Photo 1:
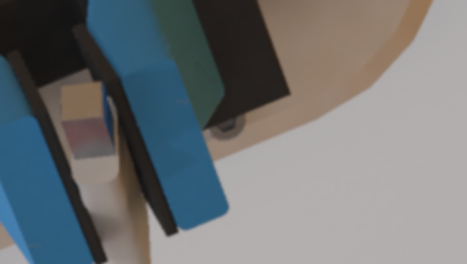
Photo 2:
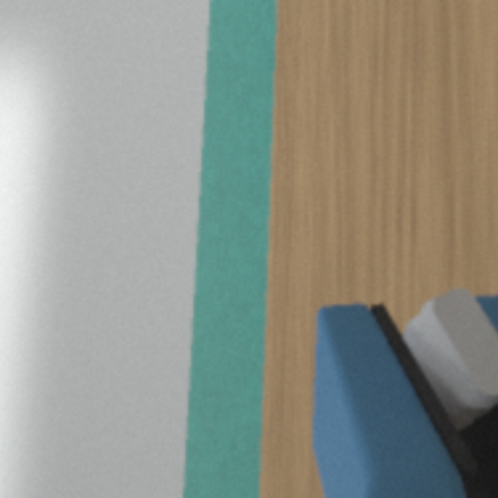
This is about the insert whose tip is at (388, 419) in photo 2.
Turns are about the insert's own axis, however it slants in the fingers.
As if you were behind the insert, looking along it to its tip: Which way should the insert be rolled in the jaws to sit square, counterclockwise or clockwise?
clockwise
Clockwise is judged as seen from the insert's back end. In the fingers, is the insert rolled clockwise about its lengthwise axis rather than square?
no
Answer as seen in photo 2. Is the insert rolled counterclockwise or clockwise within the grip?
counterclockwise
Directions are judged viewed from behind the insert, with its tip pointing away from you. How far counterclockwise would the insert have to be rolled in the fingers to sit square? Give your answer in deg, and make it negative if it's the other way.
-19
